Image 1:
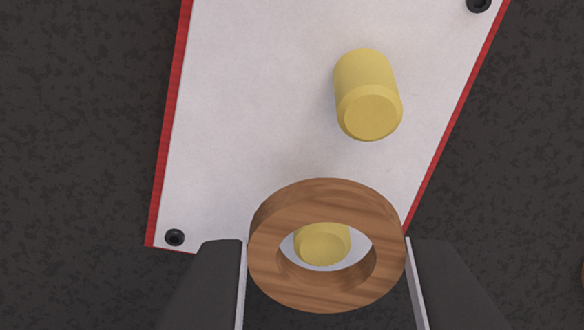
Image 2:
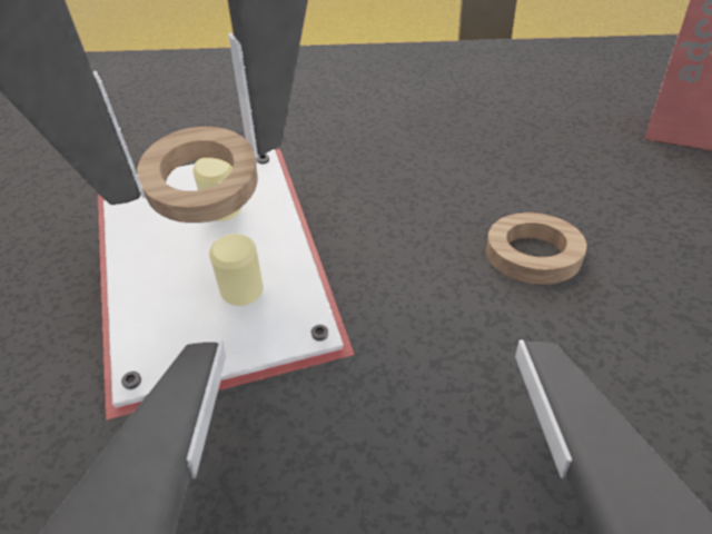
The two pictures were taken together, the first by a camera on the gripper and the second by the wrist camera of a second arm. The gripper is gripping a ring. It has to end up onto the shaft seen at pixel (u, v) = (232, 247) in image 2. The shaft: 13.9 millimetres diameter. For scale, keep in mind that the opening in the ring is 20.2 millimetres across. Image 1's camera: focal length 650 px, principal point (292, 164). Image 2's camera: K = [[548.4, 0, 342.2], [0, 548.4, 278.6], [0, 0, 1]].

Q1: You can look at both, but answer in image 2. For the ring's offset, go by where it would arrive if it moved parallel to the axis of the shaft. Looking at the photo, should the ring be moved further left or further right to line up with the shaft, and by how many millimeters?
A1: Further right, 3.7 mm
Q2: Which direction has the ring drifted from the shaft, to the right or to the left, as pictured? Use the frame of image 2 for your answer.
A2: It has drifted to the left.
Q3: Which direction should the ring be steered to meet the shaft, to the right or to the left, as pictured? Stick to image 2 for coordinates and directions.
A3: It should be steered to the right.
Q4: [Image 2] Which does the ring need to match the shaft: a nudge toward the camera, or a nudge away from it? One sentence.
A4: It needs a nudge toward the camera.
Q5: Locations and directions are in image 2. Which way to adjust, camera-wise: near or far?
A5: Near.
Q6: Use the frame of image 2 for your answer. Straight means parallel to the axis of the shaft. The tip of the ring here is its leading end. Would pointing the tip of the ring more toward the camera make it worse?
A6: No
